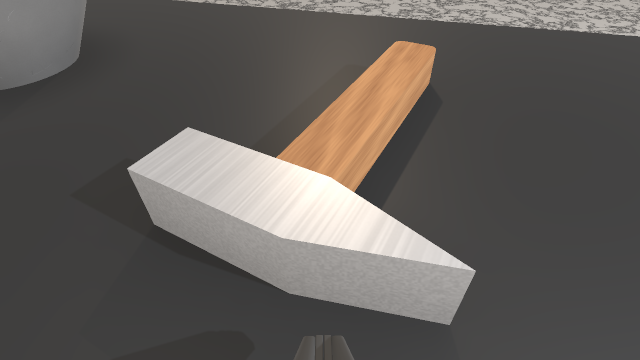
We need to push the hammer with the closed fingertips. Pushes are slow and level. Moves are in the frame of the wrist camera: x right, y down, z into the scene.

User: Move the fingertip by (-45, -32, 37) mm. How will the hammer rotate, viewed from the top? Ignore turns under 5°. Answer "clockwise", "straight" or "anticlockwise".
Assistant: clockwise

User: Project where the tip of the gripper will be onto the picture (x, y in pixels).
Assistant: (194, 204)

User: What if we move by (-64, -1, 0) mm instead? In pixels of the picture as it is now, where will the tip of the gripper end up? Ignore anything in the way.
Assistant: (66, 341)
